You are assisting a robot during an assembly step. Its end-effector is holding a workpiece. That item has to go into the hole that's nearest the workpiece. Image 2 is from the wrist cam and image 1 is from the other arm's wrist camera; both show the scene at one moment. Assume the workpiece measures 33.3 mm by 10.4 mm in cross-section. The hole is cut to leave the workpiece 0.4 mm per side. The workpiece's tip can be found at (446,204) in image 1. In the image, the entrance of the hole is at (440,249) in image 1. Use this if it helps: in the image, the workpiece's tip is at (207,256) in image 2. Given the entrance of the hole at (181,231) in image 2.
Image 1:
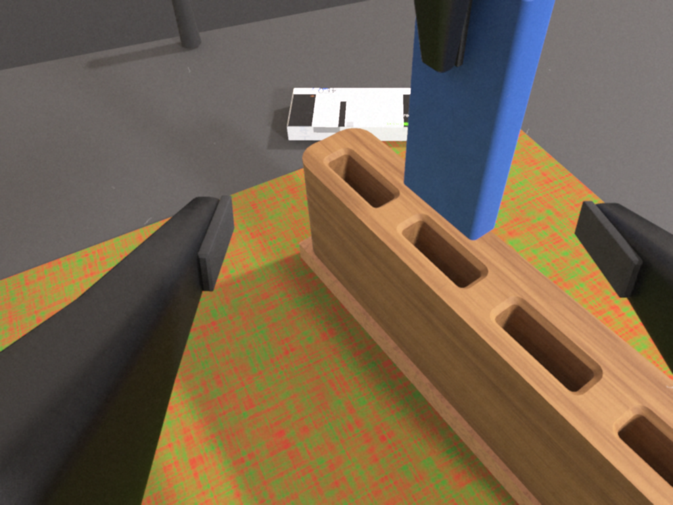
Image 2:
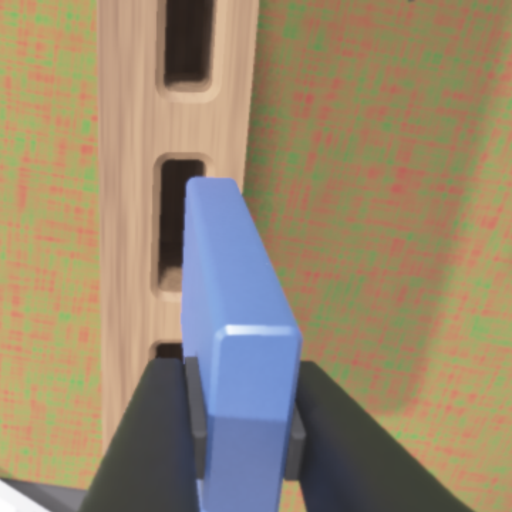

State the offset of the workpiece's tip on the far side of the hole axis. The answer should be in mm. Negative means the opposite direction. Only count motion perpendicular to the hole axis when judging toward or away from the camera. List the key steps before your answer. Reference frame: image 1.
Image 1: tip at (446,204), hole at (440,249)
Image 2: tip at (207,256), hole at (181,231)
Let g be the gap along the axis, d the offset away from image 1's camera, and s the offset to the right in image 1
s ≈ -0.4 mm
In image 1 it looks 14.4 mm out along the axis: 0.64 g + 0.77 d = 14.4
In image 2 it looks 4.9 mm across the axis (right is positive): -0.86 d - 0.52 s = 4.9
Solving: g = 29.1 mm, d = -5.5 mm
Answer: -5.5

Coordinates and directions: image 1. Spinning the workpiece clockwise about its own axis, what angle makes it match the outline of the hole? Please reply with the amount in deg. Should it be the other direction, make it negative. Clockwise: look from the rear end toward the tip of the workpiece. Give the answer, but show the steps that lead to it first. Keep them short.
Across its tip, its midline runs from (414,177) to (482,234)
Matched to the hole, that would run from (414,177) to (482,234)
So it's rolled about 0°
Answer: 0
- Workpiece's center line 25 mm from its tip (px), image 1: (456,144)
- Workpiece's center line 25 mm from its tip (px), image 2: (216,299)
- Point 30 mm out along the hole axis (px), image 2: (186,271)
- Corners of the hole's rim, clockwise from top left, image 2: (161,160), (207,161), (199,295), (157,294)
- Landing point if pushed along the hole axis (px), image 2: (199,218)
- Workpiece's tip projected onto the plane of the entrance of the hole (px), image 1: (437,260)

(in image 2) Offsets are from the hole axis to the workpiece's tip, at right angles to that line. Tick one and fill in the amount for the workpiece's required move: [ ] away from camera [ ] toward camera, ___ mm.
Away from camera, 2.3 mm

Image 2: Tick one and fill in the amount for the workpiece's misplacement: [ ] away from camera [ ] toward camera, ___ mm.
Toward camera, 2.3 mm

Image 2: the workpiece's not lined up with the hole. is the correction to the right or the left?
to the left

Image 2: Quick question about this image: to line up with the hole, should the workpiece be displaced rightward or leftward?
It should be displaced leftward.
